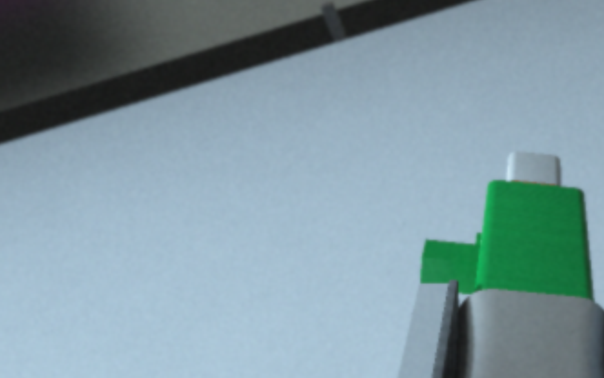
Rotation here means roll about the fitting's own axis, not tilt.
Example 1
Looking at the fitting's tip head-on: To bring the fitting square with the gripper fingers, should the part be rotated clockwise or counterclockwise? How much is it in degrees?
clockwise, 6 degrees

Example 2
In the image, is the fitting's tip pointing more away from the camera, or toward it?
away
